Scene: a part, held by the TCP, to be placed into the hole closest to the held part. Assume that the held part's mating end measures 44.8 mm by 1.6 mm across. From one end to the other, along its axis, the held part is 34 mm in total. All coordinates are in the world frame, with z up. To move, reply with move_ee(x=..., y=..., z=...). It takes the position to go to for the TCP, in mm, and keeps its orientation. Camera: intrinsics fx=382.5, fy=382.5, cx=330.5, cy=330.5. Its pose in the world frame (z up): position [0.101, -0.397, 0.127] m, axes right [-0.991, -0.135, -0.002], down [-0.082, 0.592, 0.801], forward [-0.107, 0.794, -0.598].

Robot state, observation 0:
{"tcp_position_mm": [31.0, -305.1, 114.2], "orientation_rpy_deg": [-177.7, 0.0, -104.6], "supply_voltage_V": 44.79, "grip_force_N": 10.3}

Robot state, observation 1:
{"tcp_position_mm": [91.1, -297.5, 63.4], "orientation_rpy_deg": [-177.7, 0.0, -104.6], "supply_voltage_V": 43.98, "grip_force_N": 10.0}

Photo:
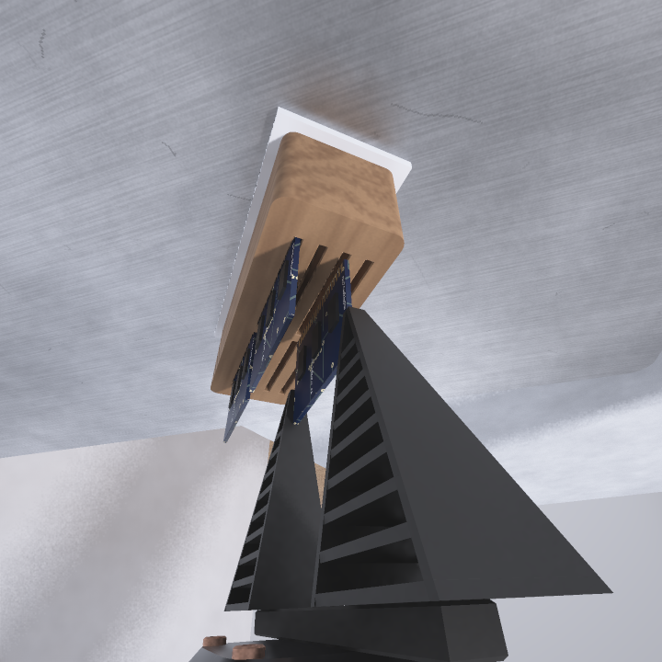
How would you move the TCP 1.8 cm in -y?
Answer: move_ee(x=91.1, y=-315.5, z=63.4)
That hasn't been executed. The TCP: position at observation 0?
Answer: [31.0, -305.1, 114.2]
